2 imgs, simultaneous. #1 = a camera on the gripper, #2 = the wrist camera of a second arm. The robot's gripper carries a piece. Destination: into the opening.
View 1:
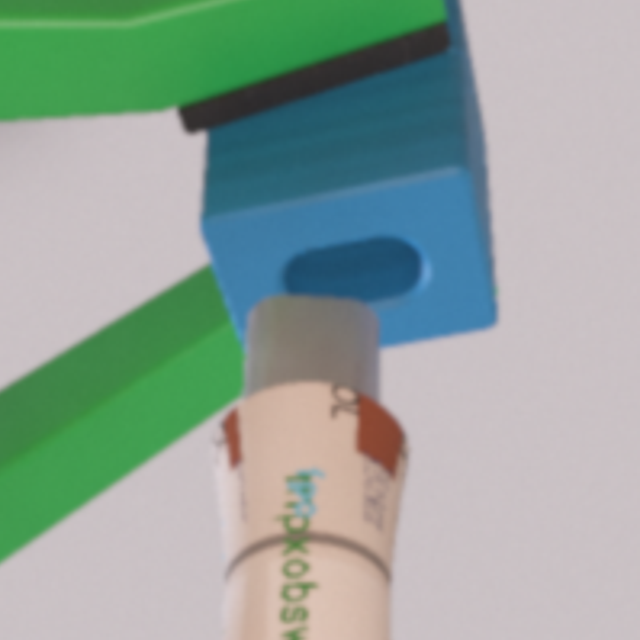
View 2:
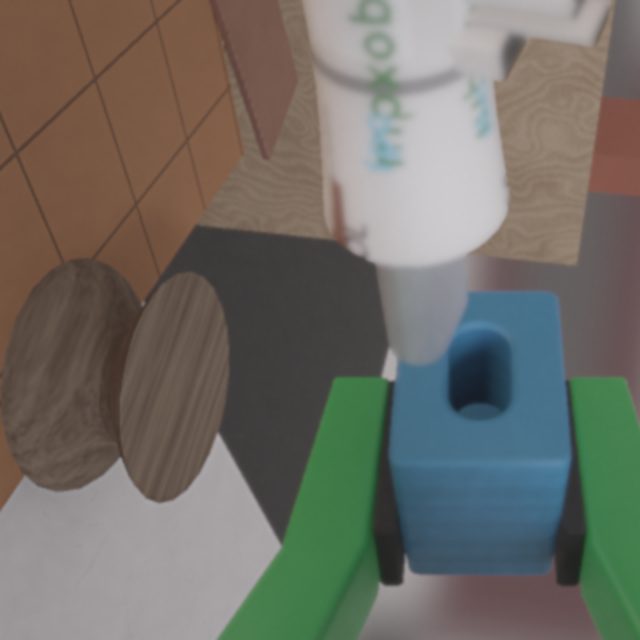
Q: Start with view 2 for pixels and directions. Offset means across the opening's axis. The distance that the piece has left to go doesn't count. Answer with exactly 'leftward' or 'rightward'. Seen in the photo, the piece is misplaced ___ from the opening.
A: leftward
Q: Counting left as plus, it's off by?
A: 4.4 mm
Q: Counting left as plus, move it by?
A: -4.4 mm
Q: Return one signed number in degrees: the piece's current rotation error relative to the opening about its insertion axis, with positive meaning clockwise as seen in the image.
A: 18
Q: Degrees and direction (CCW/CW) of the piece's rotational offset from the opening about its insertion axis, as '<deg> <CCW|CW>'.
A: 18 CW
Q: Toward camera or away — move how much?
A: 1.9 mm away from the camera.
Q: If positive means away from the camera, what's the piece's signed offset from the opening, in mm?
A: -1.9 mm
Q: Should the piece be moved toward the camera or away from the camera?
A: away from the camera
